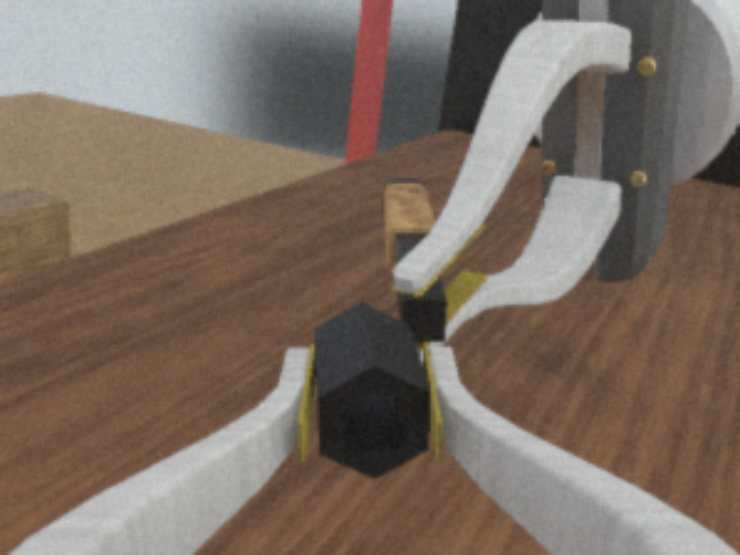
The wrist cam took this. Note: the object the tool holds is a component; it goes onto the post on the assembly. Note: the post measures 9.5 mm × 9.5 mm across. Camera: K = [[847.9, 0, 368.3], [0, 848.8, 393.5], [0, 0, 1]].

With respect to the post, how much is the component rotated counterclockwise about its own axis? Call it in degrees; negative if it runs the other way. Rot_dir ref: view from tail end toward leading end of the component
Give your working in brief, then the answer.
Across its leading end, its midline runs from (315, 353) to (408, 349)
Matched to the post, that would run from (315, 352) to (408, 350)
So it's rolled about 1° counterclockwise
Answer: 1
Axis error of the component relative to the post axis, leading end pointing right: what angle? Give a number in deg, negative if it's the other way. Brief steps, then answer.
Leading end at (362, 351)
30 mm back along its center line: (374, 422)
If it were straight, that would be at (361, 423)
The difference has a component of 13.1 px right
At about 6.02 px/mm, that's 13.1 / 6.02 = 2.2 mm
Its tail end leans asin(2.2 / 30) = 4° that way, so its leading end points left
Answer: -4
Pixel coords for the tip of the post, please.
(424, 321)
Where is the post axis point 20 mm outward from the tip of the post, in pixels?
(430, 359)
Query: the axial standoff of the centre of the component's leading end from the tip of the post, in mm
14.2
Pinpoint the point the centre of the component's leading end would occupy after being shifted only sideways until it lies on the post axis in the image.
(428, 347)
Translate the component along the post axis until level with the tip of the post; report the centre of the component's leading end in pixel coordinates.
(362, 325)
